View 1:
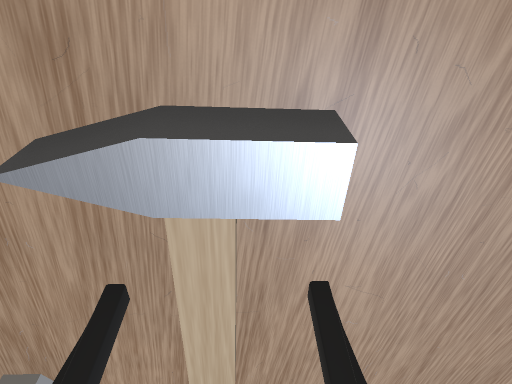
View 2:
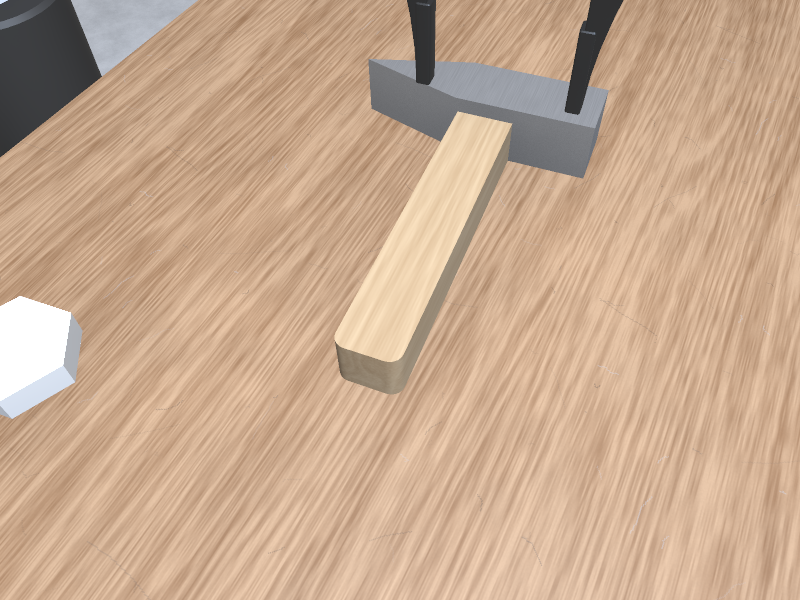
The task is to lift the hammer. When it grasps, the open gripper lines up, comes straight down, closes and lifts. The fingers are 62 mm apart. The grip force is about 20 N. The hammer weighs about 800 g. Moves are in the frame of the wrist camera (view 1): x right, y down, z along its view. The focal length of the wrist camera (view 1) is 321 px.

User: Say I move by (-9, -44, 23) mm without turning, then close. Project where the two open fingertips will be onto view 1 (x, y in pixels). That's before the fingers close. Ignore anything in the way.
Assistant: (127, 169) and (276, 168)

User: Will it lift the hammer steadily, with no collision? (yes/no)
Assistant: no
